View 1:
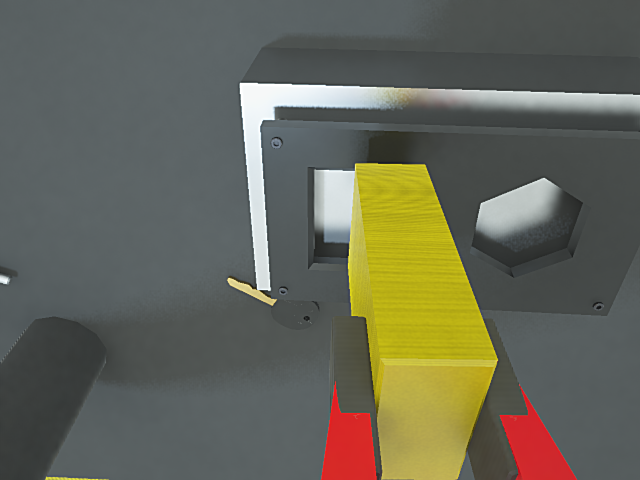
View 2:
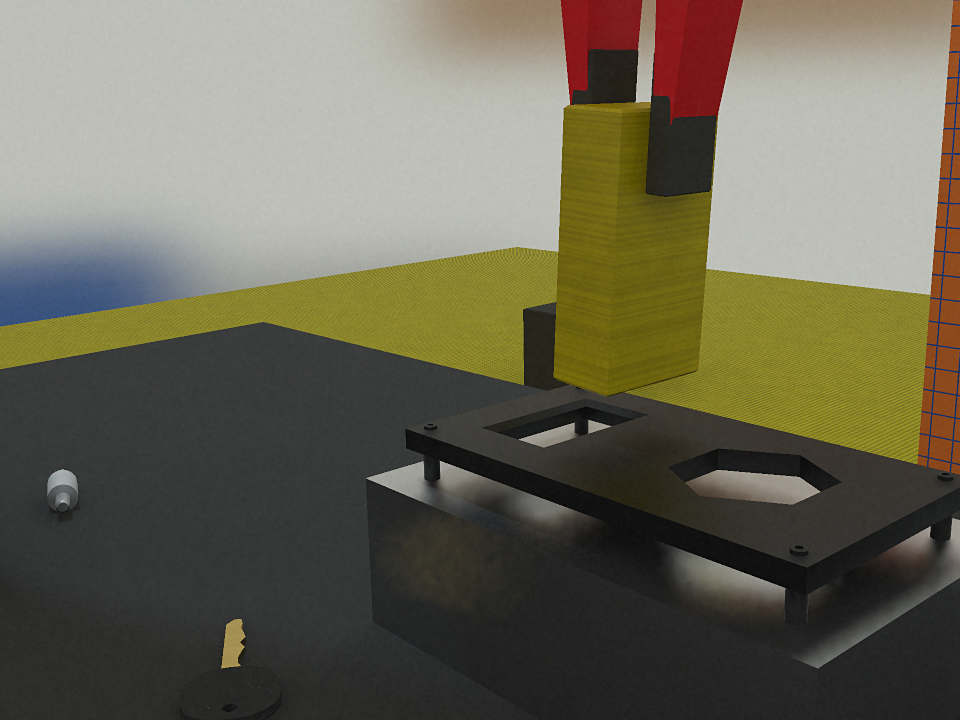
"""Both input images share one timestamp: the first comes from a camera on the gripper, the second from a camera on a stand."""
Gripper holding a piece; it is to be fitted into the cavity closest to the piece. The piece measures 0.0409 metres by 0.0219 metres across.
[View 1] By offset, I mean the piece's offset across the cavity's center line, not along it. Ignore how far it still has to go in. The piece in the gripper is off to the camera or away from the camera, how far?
To the camera, 11.7 mm.
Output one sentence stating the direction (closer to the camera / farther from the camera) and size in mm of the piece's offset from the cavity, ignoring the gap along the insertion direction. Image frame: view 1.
The piece is 11.7 mm closer to the camera.
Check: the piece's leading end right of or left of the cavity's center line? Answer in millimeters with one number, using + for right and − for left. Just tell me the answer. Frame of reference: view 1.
14.2
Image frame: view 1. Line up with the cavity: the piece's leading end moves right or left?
Left
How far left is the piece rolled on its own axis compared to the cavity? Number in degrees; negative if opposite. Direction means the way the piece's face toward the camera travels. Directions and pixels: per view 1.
-1
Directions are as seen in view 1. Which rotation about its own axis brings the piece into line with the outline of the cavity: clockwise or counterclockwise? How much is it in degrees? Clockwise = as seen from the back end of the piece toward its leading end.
Counterclockwise, 1 degree
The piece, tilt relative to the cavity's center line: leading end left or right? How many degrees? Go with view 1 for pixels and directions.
Left, 4 degrees
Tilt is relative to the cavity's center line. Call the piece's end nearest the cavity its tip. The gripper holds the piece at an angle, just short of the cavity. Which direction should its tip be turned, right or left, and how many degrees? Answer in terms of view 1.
Right, 4 degrees
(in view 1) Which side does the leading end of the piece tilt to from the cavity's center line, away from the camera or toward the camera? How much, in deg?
Toward, 1 degree
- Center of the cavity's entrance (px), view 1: (343, 223)
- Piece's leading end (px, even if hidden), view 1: (383, 217)
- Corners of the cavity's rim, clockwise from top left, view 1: (313, 172), (378, 174), (370, 268), (313, 266)
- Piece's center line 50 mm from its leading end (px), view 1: (403, 323)
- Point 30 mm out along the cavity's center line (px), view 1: (341, 273)
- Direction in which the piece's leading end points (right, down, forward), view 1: [0.00, -0.58, 0.81]
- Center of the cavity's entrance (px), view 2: (566, 421)
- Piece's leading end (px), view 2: (626, 376)
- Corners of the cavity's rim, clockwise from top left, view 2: (490, 427), (586, 400), (639, 414), (543, 444)
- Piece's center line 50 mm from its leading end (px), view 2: (636, 212)
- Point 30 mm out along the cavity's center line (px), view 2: (565, 326)
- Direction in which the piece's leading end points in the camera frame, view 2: [-0.02, 0.96, 0.29]
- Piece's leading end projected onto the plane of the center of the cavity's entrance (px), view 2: (626, 421)
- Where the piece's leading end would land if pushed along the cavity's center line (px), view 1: (382, 195)
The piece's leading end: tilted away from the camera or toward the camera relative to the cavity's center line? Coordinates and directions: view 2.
Away
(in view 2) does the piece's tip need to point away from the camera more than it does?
no
